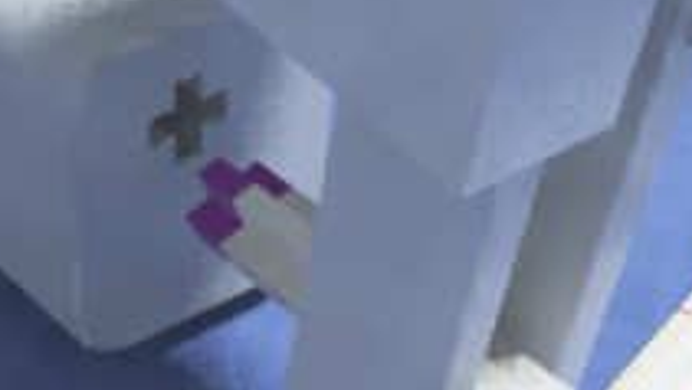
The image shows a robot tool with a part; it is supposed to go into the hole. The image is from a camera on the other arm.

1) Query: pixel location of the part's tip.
(224, 195)
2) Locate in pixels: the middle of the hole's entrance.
(189, 119)
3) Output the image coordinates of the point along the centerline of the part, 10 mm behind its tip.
(266, 229)
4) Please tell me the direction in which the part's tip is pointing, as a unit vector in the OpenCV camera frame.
[-0.47, -0.46, 0.75]
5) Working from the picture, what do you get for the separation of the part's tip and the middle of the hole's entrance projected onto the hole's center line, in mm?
8.6
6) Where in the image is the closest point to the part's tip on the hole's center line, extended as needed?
(235, 153)
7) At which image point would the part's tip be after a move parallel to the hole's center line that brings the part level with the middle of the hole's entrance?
(179, 161)
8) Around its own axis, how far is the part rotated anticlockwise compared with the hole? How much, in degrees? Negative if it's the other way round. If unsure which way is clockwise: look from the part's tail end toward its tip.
23
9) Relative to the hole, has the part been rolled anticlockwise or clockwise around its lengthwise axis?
anticlockwise
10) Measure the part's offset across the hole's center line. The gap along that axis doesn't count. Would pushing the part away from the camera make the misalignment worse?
Yes
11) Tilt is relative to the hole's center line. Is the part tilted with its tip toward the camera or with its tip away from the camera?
It's tilted 14° with its tip away from the camera.
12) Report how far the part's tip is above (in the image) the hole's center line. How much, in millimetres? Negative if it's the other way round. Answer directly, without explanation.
-4.6
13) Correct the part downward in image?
No
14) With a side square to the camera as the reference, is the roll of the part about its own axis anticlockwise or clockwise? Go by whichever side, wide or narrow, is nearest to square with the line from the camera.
clockwise
